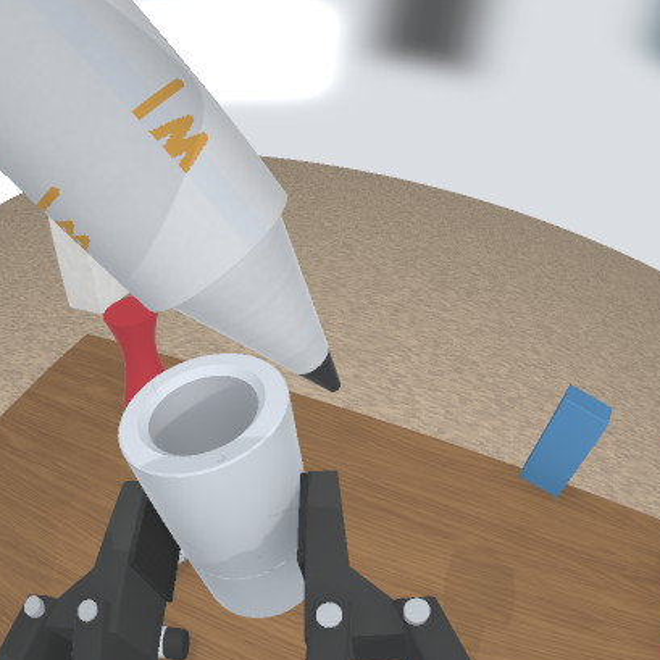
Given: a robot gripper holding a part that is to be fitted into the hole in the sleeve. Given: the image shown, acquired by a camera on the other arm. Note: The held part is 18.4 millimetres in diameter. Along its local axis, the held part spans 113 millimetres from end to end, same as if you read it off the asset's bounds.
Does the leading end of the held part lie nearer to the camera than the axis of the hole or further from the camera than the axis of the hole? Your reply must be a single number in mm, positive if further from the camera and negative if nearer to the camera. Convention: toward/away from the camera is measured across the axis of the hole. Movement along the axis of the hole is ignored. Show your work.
Leading end at [334, 386], hole at [199, 405]
Gap along the axis ≈ 16.6 mm
Pushed straight in, it lands at [342, 467]
Its miss has a component of 96.4 px nearer to the camera
Scale that way ≈ 3.9 px/mm
Offset = 96.4 / 3.9 = 24.7 mm
Answer: -24.7

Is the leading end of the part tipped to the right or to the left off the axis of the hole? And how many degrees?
27 deg right

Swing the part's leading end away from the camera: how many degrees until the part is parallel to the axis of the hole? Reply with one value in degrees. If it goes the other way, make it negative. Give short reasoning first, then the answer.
If it were straight, the part would be seen about 51° from end-on
It's seen about 50° from end-on
Its back end leans 51 - 50 = 1° nearer to the camera, so its leading end points further from the camera
Answer: -1

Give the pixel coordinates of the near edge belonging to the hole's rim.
[204, 445]

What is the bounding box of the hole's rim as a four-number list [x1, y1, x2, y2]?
[145, 369, 256, 449]

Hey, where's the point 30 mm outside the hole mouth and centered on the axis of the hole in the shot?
[154, 266]

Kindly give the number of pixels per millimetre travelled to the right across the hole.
5.1
